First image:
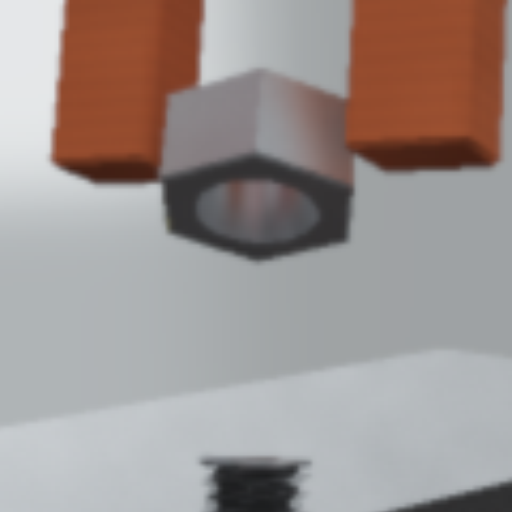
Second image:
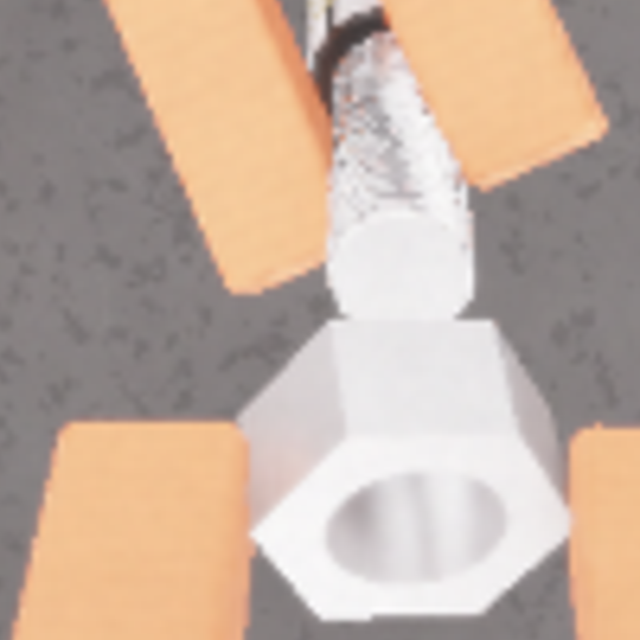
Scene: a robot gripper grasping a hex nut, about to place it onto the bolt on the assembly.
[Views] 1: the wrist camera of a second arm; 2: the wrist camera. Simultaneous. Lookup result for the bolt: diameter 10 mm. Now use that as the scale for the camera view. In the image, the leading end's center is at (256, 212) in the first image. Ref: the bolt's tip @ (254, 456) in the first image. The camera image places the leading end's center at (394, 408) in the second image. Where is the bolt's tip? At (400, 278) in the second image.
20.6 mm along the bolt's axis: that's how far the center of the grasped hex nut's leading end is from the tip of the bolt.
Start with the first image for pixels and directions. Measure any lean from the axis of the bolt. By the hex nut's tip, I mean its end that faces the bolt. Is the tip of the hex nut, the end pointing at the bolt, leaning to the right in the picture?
No
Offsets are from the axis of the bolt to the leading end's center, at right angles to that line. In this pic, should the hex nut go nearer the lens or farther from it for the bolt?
Farther
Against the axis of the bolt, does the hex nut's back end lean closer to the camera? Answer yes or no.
No
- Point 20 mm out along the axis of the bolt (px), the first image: (259, 223)
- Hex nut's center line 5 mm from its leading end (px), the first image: (260, 162)
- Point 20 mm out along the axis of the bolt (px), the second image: (407, 435)
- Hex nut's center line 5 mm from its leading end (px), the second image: (406, 478)
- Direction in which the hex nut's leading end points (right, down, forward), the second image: [-0.07, -0.61, 0.79]
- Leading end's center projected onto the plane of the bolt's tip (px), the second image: (389, 249)
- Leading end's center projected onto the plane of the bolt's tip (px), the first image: (251, 456)
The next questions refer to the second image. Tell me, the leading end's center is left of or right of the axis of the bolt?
Left
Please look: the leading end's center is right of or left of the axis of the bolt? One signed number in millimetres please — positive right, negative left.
-0.7
